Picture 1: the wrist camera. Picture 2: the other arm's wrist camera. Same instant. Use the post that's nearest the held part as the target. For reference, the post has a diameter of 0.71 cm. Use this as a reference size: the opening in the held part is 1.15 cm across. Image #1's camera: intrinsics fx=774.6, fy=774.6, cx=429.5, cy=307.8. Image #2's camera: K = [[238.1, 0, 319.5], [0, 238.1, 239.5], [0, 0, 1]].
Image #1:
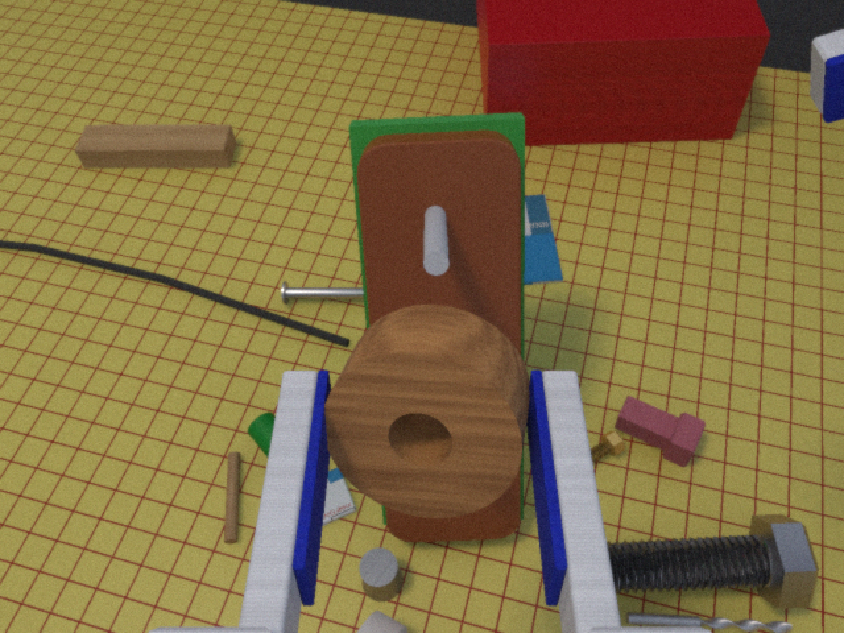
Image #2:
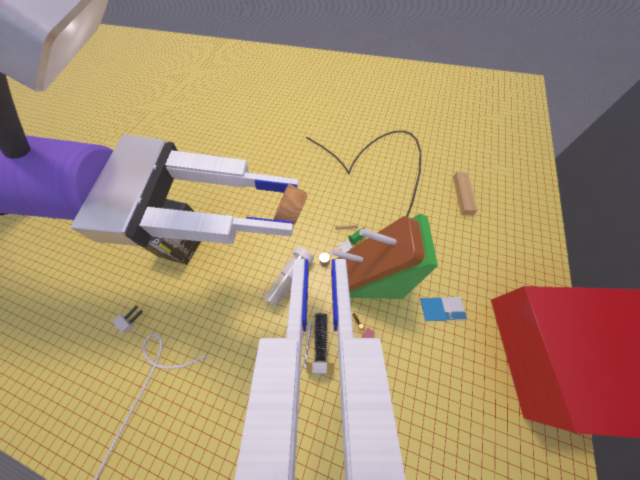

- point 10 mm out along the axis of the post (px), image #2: x=353, y=229
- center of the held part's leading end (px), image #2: x=298, y=210
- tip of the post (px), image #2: x=361, y=231
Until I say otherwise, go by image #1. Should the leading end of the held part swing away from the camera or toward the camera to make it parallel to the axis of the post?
away
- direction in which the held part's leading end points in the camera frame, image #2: [0.89, 0.39, 0.26]
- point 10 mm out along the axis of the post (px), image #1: x=436, y=276
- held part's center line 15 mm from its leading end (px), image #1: x=423, y=431
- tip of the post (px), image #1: x=436, y=263
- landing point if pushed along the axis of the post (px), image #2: x=362, y=231
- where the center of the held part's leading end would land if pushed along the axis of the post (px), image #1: x=436, y=257
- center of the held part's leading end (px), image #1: x=438, y=385
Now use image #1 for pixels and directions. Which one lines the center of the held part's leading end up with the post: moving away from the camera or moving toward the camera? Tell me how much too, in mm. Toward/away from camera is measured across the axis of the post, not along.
away, 2 mm
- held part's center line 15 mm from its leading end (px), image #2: x=283, y=203
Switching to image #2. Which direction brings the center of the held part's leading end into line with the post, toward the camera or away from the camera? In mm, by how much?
away, 1 mm
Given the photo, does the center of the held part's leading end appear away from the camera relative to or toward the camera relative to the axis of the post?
toward
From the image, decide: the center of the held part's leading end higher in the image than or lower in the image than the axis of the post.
higher
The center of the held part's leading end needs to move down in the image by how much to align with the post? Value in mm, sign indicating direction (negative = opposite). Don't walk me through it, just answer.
1
